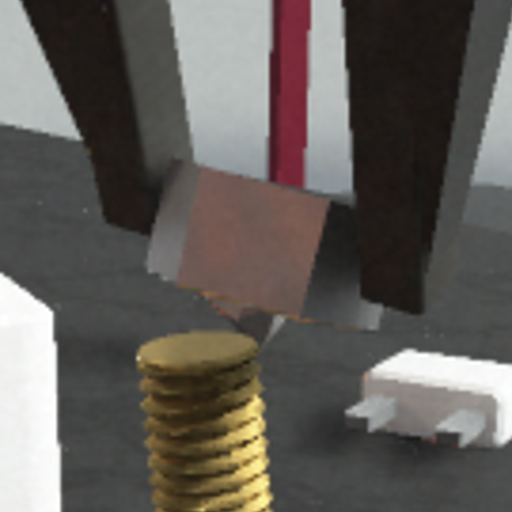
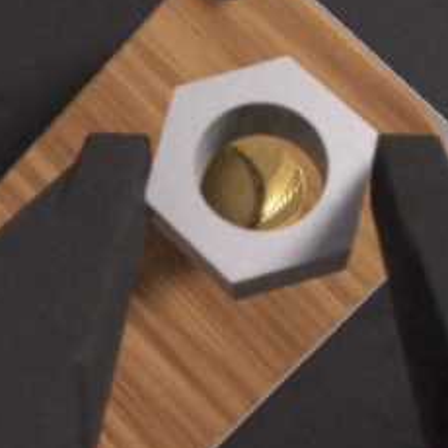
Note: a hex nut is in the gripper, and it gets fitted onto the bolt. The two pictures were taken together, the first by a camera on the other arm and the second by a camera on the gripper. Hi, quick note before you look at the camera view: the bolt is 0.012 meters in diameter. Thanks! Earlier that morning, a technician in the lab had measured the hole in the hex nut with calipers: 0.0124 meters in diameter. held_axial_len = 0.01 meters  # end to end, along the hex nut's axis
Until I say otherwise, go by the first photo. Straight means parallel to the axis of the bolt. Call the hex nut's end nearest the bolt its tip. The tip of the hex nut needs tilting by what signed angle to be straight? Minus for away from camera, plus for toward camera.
-8.2°
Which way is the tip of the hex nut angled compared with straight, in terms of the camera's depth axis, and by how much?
Toward the camera, 8.2°
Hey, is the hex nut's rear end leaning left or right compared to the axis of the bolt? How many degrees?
18.4° right
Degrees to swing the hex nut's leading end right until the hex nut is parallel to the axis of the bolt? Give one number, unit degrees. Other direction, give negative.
18.4
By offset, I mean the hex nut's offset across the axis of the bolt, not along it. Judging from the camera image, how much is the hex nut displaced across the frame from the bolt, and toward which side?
6 mm toward the right
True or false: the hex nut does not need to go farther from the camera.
False
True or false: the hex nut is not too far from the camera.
True
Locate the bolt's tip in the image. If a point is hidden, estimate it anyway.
[197, 346]
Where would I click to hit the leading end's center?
[259, 301]
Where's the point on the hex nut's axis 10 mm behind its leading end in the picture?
[286, 191]
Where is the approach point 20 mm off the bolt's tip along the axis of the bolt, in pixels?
[176, 125]
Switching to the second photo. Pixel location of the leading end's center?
[260, 194]
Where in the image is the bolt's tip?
[203, 195]
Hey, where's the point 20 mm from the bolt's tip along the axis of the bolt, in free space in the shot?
[148, 202]
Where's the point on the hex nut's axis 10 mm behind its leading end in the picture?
[261, 165]
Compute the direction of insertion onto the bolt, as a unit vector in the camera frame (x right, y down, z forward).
[0.29, 0.06, 0.96]
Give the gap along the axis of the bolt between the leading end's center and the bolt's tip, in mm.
5
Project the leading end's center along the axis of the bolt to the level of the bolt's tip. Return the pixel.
[269, 193]
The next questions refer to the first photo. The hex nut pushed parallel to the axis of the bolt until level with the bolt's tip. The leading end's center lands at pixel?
[263, 351]
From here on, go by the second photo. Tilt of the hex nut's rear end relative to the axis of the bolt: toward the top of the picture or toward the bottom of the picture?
Up
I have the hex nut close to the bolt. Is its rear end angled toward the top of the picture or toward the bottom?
Top
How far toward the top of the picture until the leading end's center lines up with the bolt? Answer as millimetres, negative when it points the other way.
0
